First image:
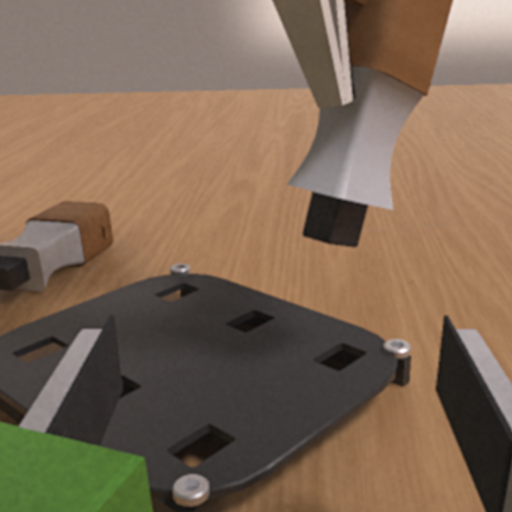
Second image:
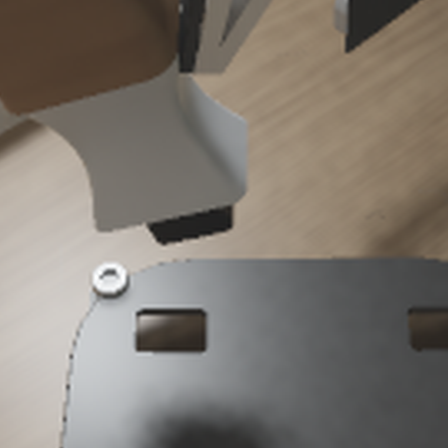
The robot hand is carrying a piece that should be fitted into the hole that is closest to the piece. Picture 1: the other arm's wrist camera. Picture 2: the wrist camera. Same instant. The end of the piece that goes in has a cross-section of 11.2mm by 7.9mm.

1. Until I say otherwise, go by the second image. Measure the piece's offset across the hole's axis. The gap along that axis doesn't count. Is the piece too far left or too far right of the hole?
right
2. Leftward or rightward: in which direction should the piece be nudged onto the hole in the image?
Leftward
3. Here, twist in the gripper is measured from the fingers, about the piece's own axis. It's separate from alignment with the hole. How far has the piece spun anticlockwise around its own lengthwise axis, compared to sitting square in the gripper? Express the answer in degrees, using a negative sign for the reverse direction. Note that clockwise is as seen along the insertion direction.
-7.7
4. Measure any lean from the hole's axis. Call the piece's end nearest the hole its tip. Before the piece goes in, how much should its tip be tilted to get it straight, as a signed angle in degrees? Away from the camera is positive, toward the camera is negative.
+3.0°
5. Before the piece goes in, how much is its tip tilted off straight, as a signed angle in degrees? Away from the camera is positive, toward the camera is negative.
-3.0°
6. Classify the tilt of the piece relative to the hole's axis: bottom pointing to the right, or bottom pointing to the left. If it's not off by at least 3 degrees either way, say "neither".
Right
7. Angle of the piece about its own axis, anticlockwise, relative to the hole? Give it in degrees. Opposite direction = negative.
-0.4
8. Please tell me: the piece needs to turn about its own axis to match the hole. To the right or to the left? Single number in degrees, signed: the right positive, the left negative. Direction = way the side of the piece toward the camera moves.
0.4
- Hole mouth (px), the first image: [340, 356]
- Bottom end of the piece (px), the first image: [329, 242]
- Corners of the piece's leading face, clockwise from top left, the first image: [301, 235], [330, 239], [357, 248], [328, 244]
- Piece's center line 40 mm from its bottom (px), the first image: [378, 48]
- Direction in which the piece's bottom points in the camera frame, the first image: [-0.23, 0.95, 0.20]
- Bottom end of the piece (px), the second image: [197, 217]
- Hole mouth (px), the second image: [171, 330]
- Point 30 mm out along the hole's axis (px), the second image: [165, 217]
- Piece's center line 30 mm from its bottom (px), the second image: [106, 67]
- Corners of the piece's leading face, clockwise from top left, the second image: [162, 204], [233, 187], [233, 230], [160, 246]
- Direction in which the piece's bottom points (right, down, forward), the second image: [0.44, 0.67, 0.59]
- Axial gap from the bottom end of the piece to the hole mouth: 30.0 mm
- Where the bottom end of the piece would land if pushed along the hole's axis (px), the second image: [198, 330]
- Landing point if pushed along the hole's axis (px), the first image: [329, 363]
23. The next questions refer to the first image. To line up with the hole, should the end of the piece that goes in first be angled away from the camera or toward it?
away
